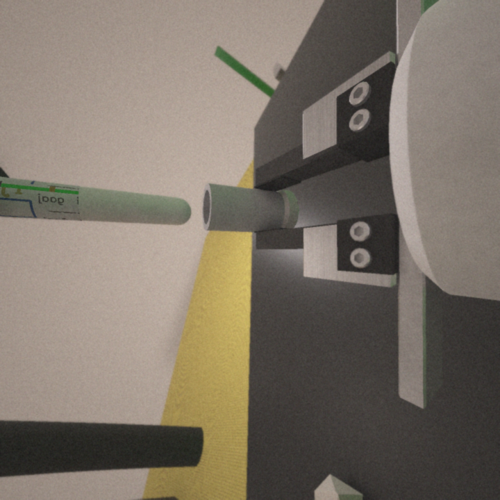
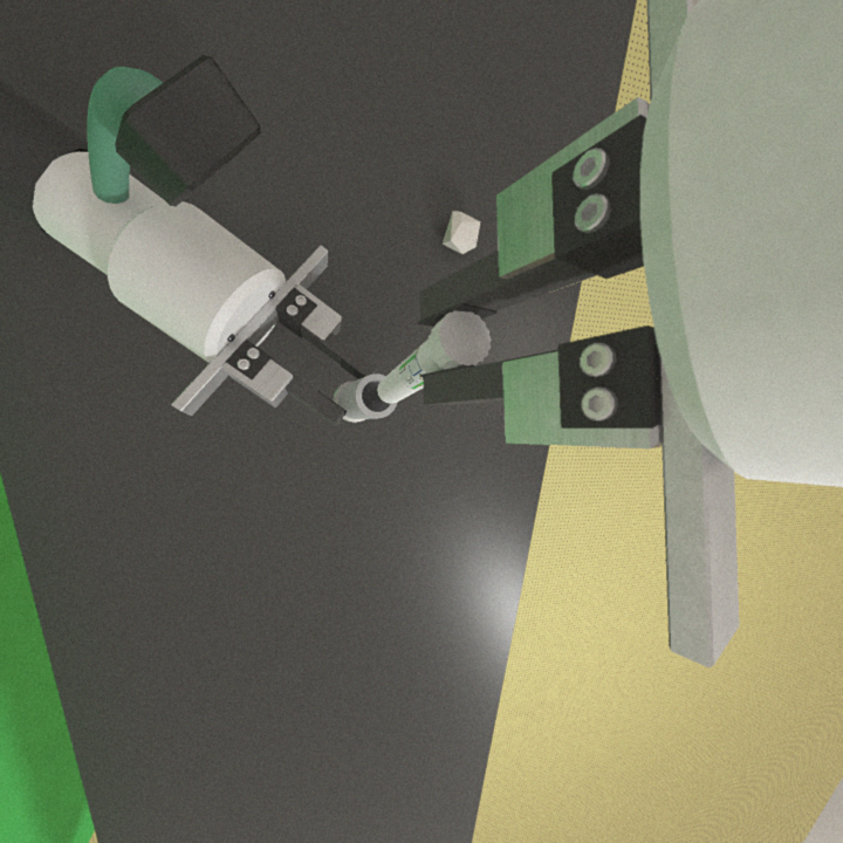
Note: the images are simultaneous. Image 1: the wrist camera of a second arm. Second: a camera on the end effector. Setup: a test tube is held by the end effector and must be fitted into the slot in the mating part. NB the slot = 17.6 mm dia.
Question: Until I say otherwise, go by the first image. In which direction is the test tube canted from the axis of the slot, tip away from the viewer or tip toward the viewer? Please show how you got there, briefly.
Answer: Tip at (190, 212)
50 mm back along its center line: (59, 201)
If it were straight, that would be at (66, 204)
The difference has a component of 7.6 px toward the viewer
At about 1.09 px/mm, that's 7.6 / 1.09 = 7.0 mm
Its tail end leans asin(7.0 / 50) = 8° that way, so its tip points away from the viewer
So: Away
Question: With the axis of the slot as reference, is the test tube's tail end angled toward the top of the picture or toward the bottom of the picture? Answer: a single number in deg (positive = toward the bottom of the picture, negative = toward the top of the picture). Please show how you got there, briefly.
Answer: Tip at (190, 212)
50 mm back along its center line: (59, 201)
If it were straight, that would be at (66, 204)
The difference has a component of 2.0 px toward the top of the picture
At about 2.57 px/mm, that's 2.0 / 2.57 = 0.8 mm
Its tail end leans asin(0.8 / 50) = 1° that way, so its tip points toward the bottom of the picture
So: -1
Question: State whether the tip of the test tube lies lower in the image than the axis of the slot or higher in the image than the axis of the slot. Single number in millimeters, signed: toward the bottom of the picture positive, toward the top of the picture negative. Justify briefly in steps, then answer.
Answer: Tip at (190, 212), slot at (206, 207)
Gap along the axis ≈ 7.6 mm
Pushed straight in, it lands at (205, 213)
Its miss has a component of 6.3 px toward the bottom of the picture
Scale that way ≈ 1.95 px/mm
Offset = 6.3 / 1.95 = 3.2 mm
So: 3.2
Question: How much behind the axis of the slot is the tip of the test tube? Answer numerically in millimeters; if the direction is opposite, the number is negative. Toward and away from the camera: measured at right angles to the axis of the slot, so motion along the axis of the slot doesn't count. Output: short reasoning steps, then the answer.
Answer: The first image: tip at (190, 212), slot at (206, 207)
The second image: tip at (387, 392), slot at (377, 396)
Let g be the gap along the axis, d the offset away from the first image's camera, and s the offset downward in the first image
s ≈ 3.2 mm
In the first image it looks 7.7 mm out along the axis: 0.98 g + 0.19 d = 7.7
In the second image it looks -0.7 mm across the axis (down is positive): 0.88 d - 0.47 s = -0.7
Solving: g = 7.7 mm, d = 0.9 mm
So: 0.9
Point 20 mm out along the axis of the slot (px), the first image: (164, 203)
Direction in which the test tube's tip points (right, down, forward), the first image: [0.85, -0.01, 0.52]
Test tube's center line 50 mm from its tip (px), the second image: (420, 369)
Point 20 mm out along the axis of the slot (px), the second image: (391, 393)
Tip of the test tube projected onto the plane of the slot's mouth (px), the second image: (382, 393)
